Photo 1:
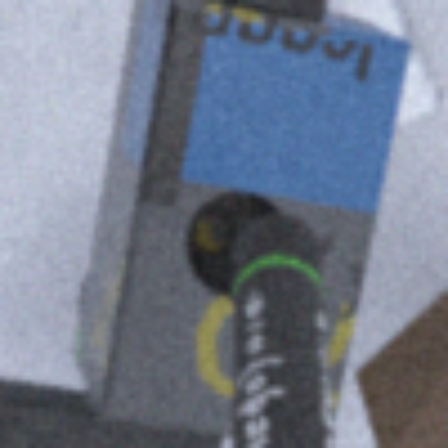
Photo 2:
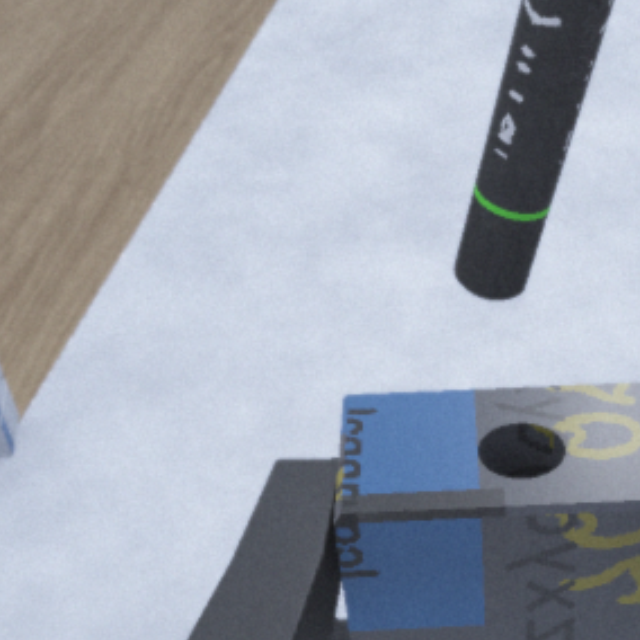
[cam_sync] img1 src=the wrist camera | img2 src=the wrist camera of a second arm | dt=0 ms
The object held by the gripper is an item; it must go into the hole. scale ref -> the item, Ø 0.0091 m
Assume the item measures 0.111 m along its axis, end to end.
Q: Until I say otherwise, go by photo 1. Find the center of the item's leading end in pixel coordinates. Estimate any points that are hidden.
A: (276,251)
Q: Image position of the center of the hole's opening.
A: (237,244)
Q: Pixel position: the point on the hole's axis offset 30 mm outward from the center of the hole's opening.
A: (281,295)
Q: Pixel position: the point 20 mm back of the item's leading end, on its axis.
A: (279,333)
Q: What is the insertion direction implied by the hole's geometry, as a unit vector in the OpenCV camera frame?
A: [-0.16, -0.34, 0.93]
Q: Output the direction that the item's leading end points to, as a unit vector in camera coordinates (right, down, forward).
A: [-0.01, -0.54, 0.84]
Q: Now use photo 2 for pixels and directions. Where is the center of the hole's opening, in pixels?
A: (521,450)
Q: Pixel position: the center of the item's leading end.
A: (488,282)
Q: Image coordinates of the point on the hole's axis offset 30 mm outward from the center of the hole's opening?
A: (520,260)
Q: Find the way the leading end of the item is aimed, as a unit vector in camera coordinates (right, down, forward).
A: [-0.24, 0.67, 0.71]
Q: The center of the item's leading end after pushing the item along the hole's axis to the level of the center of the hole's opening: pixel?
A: (492,455)
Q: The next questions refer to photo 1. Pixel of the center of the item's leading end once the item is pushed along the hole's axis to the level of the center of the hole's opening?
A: (237,208)
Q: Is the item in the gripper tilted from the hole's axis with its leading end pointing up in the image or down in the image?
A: Up
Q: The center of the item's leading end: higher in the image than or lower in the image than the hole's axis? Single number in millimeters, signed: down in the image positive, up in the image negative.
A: -4
